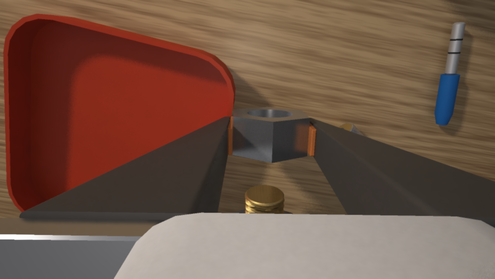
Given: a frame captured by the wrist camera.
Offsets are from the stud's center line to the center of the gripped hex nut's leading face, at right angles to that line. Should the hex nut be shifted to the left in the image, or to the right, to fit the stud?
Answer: It should be shifted to the left.
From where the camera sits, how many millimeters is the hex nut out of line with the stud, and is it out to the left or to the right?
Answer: 1.4 mm, to the right
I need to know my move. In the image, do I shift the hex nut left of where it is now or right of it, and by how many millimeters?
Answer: Left of it, 1.4 mm
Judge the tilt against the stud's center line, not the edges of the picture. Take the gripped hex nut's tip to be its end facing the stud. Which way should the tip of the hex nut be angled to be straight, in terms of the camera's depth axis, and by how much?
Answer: Away from the camera, 4°
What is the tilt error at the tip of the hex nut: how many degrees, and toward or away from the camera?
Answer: 4° toward the camera
